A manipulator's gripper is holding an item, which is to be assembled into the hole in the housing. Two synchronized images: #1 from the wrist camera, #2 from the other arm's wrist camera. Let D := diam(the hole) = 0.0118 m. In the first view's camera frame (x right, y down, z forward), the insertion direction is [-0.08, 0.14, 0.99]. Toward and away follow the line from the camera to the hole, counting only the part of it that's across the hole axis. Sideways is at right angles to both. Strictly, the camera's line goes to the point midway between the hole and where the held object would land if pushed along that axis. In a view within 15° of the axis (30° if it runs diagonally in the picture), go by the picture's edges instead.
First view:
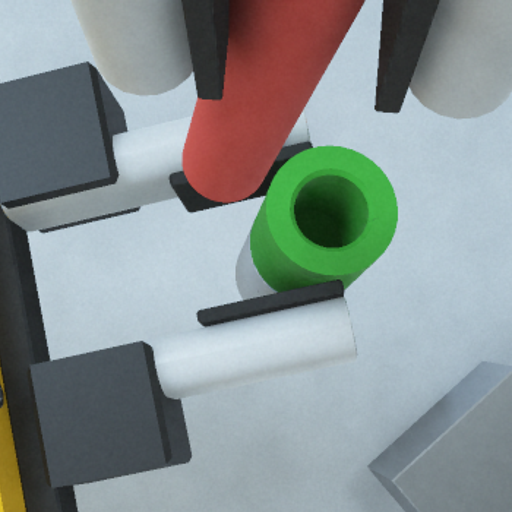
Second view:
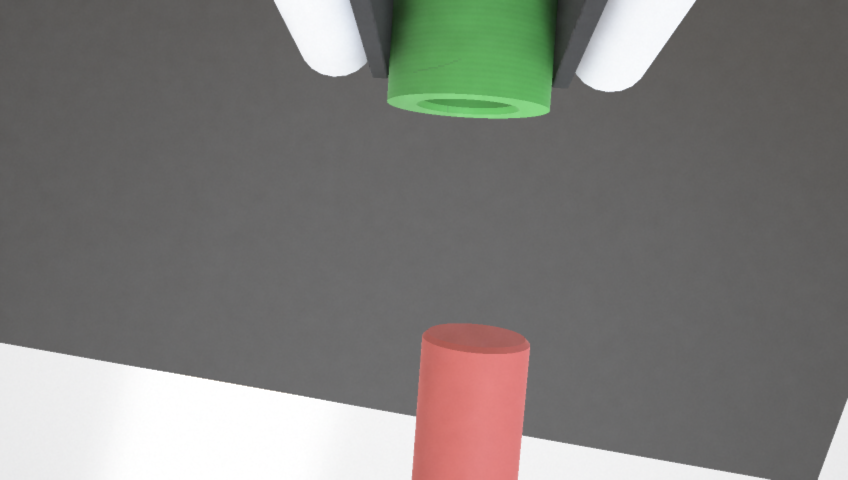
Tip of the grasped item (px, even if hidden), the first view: (224, 161)
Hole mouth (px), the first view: (332, 209)
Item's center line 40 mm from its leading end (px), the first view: (284, 18)
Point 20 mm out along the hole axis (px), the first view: (361, 169)
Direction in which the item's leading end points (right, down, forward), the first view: [-0.12, 0.13, 0.98]
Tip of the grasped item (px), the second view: (476, 334)
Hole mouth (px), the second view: (467, 107)
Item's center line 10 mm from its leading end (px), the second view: (468, 428)
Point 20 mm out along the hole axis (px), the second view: (457, 261)
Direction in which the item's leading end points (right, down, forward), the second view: [0.07, -0.99, -0.10]
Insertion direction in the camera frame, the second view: [0.06, -1.00, -0.06]
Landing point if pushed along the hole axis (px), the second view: (493, 81)
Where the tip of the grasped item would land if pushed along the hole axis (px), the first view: (209, 216)

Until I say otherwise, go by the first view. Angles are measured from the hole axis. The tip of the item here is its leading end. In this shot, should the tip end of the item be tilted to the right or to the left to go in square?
It should be tilted to the right.

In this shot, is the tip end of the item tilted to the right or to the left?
It's tilted to the left.

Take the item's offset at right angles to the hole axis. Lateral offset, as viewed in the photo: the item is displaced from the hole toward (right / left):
Left

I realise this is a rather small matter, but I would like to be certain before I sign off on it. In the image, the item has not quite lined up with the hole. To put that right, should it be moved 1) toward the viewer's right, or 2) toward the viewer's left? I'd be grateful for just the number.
1

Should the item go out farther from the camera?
Yes

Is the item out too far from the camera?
No

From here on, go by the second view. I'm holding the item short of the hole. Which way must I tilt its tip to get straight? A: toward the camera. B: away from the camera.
B
